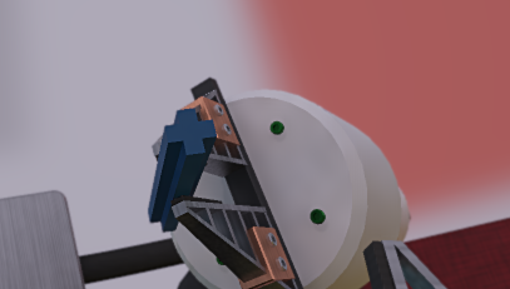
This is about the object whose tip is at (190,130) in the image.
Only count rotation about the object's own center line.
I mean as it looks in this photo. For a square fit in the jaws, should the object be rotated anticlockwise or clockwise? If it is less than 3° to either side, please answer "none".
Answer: anticlockwise
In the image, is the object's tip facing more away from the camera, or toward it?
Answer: toward
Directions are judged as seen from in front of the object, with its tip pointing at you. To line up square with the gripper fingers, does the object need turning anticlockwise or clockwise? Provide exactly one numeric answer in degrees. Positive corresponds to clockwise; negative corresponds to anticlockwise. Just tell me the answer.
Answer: -7.4
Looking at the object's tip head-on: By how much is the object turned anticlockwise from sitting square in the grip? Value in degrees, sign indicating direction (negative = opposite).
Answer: -7.4
